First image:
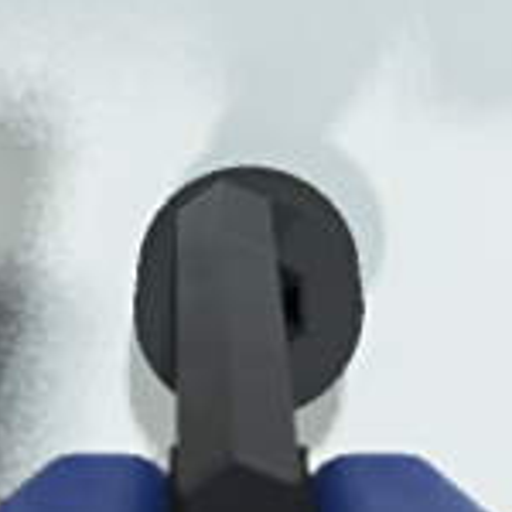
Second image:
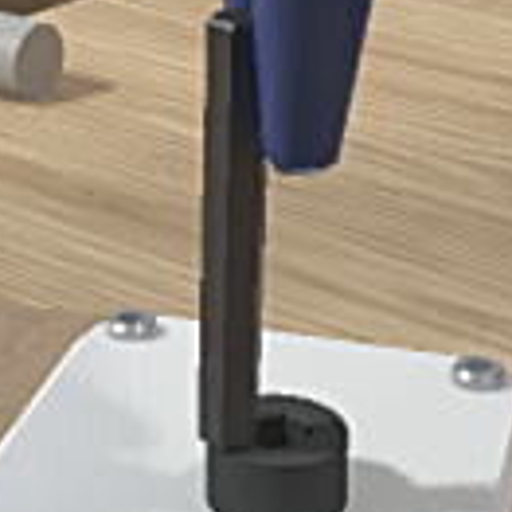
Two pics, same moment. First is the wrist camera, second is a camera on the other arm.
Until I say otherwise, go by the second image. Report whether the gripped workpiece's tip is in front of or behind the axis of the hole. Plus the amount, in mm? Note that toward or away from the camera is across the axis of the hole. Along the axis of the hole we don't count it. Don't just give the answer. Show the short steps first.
The second image: leading end at [227, 437], hole at [277, 428]
The first image: leading end at [226, 229], hole at [248, 311]
Let g be the gap along the axis, d the offset away from the second image's camera, and s the offset to the right in the second image
s ≈ -4.0 mm
In the second image it looks -0.8 mm out along the axis: 0.87 g + 0.5 d + 0.01 s = -0.8
In the first image it looks -1.1 mm across the axis (right is positive): 0.97 d - 0.22 s = -1.1
Solving: g = 0.3 mm, d = -2.0 mm
Final answer: In front, 2.0 mm

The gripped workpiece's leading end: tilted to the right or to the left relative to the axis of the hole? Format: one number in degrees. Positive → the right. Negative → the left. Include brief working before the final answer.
Leading end at [227, 437]
30 mm back along its center line: [237, 87]
If it were straight, that would be at [231, 90]
The difference has a component of 5.8 px to the right
At about 13.09 px/mm, that's 5.8 / 13.09 = 0.4 mm
Its back end leans asin(0.4 / 30) = 1° that way, so its leading end points to the left
Final answer: -1

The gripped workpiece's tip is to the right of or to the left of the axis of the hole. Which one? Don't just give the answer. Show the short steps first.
Leading end at [227, 437], hole at [277, 428]
Gap along the axis ≈ 0.2 mm
Pushed straight in, it lands at [227, 439]
Its miss has a component of 49.4 px to the left
Scale that way ≈ 12.24 px/mm
Offset = 49.4 / 12.24 = 4.0 mm
Final answer: Left

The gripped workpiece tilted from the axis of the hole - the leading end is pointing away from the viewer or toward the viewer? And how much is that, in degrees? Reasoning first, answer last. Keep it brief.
Leading end at [227, 437]
30 mm back along its center line: [237, 87]
If it were straight, that would be at [231, 90]
The difference has a component of 3.2 px away from the viewer
At about 4.38 px/mm, that's 3.2 / 4.38 = 0.7 mm
Its back end leans asin(0.7 / 30) = 1° that way, so its leading end points toward the viewer
Final answer: Toward, 1°
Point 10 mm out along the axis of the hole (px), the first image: [249, 376]
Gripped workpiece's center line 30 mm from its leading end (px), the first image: [239, 458]
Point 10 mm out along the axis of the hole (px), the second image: [279, 319]
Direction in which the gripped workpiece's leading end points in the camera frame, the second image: [0.00, 0.95, 0.30]
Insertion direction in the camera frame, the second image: [0.01, 0.95, 0.33]
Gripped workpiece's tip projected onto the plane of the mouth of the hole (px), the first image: [226, 227]

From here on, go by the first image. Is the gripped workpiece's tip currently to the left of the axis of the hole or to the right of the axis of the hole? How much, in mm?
Left, 1.1 mm

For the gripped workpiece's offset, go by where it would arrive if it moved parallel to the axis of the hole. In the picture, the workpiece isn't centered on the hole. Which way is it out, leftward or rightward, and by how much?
Leftward, 1.1 mm

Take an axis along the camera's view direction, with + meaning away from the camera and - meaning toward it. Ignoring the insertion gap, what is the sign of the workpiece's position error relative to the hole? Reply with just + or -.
-

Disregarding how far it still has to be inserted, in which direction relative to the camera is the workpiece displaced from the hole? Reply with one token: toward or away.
toward
